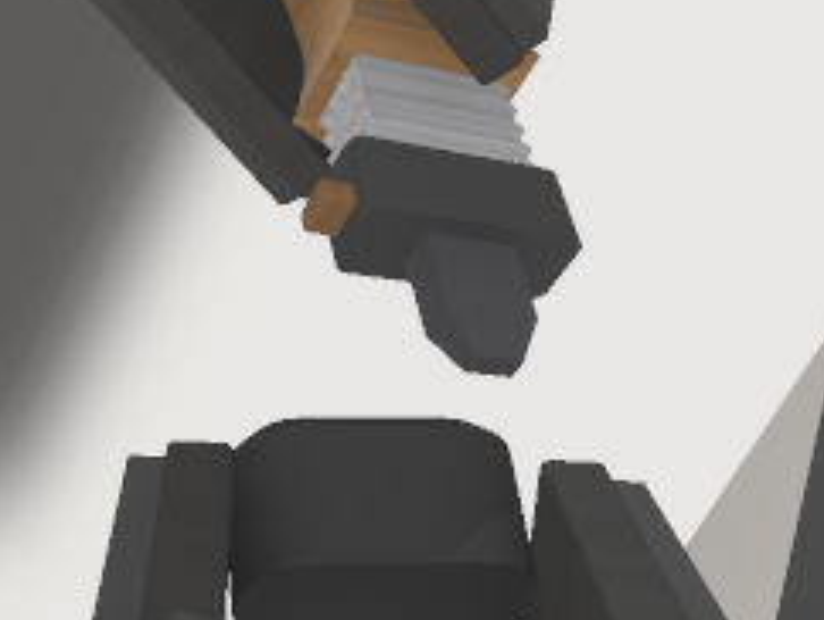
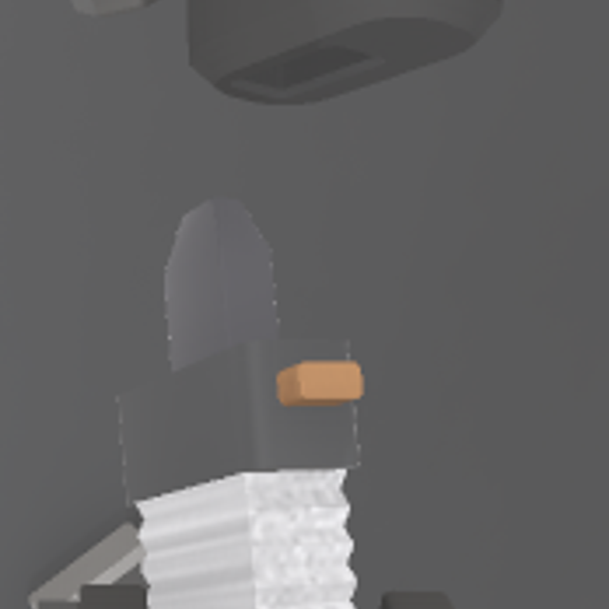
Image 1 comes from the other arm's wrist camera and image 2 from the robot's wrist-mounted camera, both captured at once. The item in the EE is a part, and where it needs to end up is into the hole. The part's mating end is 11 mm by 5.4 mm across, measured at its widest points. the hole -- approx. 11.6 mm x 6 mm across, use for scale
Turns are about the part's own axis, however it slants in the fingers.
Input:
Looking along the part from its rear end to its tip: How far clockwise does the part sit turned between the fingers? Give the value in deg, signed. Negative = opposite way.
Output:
25
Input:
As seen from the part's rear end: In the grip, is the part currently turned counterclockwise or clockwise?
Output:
clockwise
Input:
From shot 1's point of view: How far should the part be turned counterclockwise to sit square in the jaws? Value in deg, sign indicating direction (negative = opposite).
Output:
-25
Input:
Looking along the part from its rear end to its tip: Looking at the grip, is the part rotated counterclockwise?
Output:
no
